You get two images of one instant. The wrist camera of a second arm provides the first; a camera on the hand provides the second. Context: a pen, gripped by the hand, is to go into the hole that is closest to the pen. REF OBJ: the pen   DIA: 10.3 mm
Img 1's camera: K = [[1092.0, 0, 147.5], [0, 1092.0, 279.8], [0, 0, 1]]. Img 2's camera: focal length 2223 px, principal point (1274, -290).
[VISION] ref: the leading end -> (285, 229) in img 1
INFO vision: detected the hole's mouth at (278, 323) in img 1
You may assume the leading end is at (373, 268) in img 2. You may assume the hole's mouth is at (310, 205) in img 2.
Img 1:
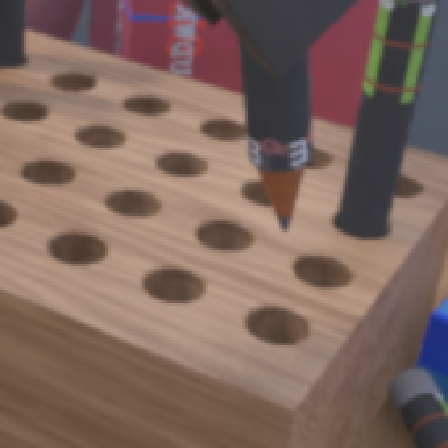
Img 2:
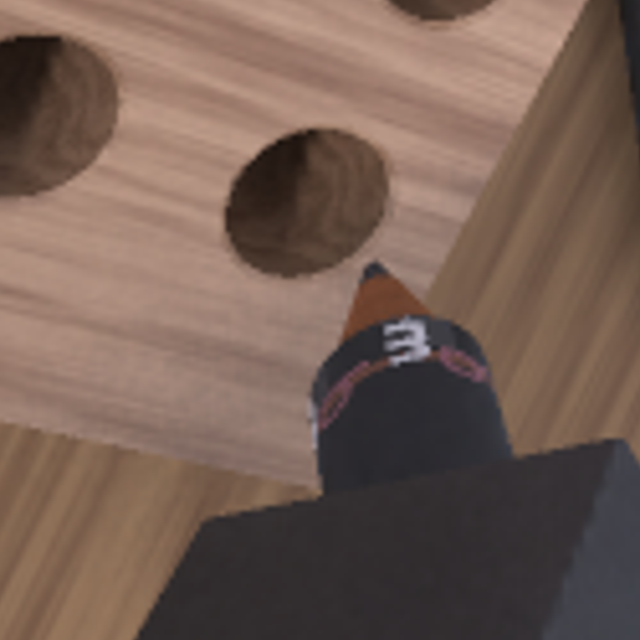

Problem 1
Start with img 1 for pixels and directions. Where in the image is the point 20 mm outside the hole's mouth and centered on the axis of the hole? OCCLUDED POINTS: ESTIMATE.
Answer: (295, 225)
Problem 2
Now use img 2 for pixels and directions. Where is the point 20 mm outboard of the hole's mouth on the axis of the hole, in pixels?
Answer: (402, 323)
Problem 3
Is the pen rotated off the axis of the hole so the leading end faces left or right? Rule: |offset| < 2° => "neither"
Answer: Right
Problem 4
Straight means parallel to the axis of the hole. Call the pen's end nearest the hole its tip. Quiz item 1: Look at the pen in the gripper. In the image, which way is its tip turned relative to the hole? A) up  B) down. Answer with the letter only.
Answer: A
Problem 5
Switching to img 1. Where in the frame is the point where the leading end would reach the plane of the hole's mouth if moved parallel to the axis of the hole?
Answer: (270, 313)
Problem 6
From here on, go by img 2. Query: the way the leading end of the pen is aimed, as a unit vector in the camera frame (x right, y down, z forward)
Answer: [-0.45, -0.29, 0.84]
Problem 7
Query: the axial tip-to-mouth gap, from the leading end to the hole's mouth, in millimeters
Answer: 17
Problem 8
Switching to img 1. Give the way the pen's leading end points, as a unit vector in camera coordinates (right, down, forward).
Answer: [0.12, 0.78, 0.61]
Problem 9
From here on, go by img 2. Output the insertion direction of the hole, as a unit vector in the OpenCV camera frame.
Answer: [-0.63, -0.22, 0.75]
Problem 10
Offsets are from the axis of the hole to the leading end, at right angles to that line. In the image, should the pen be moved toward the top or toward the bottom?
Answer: Bottom
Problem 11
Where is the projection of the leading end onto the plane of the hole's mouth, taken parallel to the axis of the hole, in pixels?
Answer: (295, 170)
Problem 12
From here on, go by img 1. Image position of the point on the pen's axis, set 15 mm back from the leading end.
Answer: (280, 153)
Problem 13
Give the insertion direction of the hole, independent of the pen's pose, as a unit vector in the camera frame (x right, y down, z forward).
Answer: [-0.08, 0.82, 0.56]
